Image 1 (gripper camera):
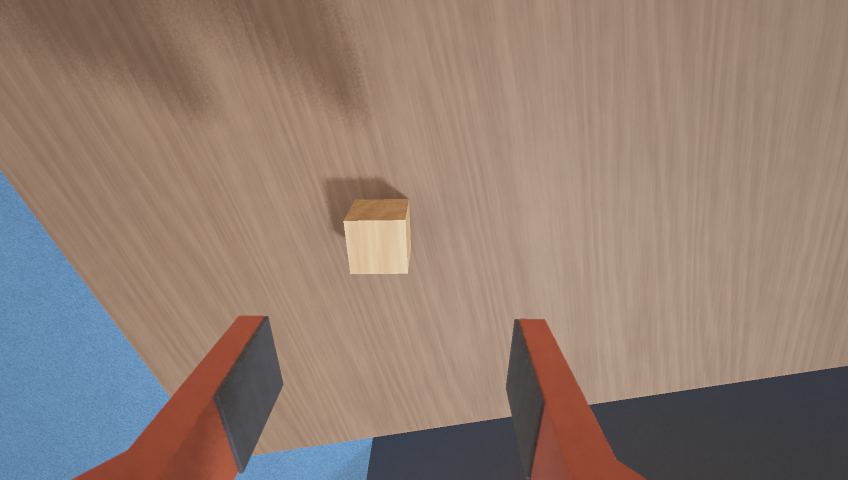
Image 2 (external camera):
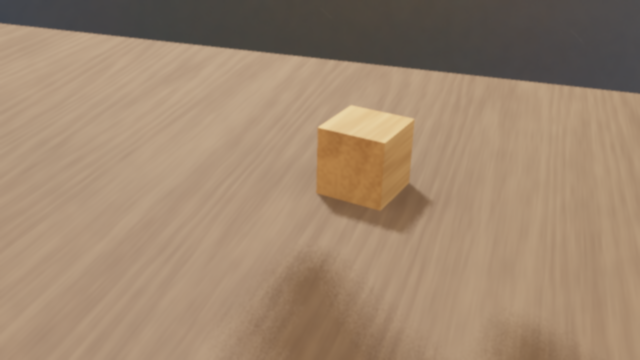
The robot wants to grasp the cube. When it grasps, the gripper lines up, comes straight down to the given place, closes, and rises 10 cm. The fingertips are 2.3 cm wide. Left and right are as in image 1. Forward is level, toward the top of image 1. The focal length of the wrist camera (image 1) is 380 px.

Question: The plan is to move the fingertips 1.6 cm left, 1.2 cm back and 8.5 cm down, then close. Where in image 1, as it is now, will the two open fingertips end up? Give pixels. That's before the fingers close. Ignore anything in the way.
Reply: (314, 246) and (441, 247)

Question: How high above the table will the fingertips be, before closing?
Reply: 3.7 cm

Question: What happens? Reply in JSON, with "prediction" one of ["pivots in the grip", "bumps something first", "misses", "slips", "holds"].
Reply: {"prediction": "misses"}

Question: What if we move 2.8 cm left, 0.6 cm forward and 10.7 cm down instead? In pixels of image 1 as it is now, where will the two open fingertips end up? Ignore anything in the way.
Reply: (297, 195) and (416, 195)

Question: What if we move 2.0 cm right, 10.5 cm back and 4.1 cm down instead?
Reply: (387, 461) and (515, 463)
